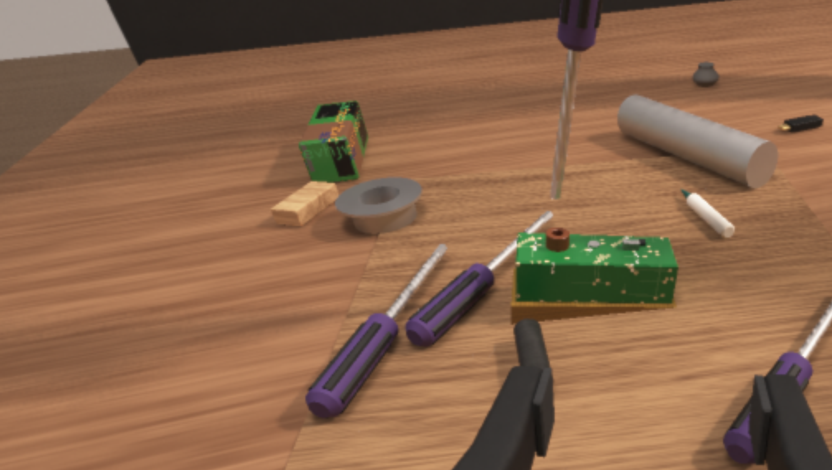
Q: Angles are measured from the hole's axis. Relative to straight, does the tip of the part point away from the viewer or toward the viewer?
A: away

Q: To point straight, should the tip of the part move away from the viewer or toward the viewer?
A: toward

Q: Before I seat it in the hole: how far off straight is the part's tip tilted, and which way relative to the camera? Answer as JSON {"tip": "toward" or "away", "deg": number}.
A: {"tip": "away", "deg": 3}

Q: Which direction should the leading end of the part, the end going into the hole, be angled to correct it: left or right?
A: right

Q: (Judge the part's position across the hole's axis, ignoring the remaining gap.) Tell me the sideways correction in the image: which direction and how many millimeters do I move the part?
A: Right, 1.9 mm

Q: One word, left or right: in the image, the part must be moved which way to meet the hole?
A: right
